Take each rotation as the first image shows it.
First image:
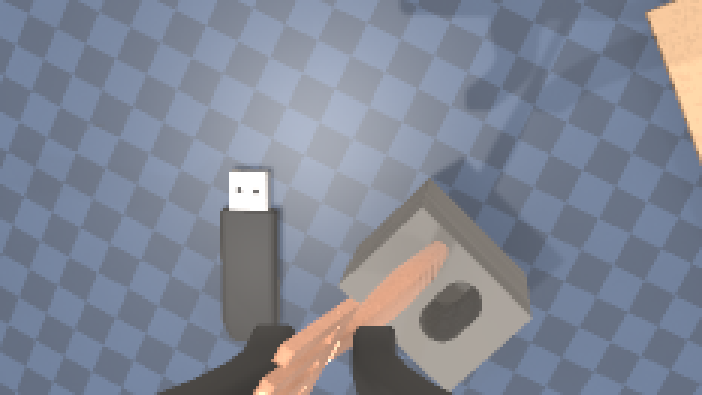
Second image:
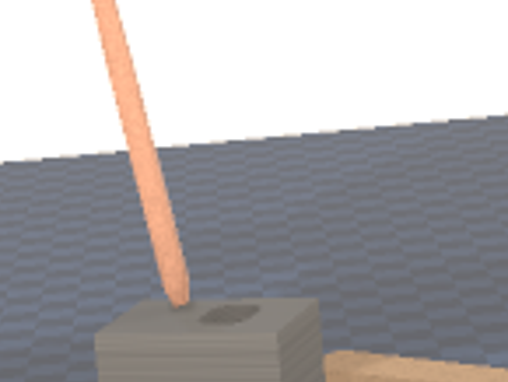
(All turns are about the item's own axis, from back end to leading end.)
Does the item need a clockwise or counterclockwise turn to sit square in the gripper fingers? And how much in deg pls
counterclockwise, 29 degrees
